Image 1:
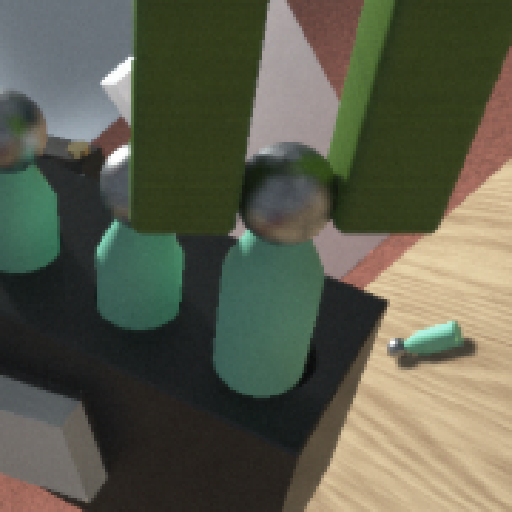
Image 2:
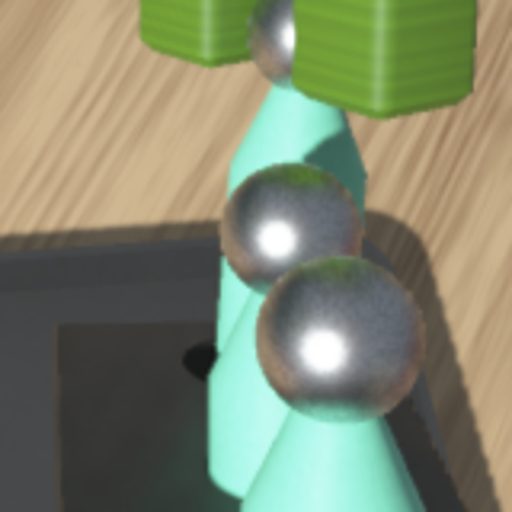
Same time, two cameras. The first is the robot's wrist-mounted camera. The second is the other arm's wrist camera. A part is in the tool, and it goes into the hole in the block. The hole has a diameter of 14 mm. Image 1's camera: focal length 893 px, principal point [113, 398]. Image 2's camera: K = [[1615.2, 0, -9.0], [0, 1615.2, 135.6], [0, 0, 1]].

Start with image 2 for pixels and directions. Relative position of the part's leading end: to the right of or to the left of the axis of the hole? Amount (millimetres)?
Right, 3 mm
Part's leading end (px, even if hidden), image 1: [258, 361]
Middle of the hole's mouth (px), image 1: [270, 354]
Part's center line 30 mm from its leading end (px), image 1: [283, 211]
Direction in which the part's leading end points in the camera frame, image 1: [0.04, 0.55, 0.83]
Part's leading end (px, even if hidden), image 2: [282, 354]
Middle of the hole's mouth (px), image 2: [252, 361]
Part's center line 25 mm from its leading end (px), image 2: [303, 112]
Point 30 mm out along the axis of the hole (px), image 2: [256, 70]
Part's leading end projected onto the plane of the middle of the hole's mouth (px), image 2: [281, 363]
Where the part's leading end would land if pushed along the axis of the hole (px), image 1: [257, 365]
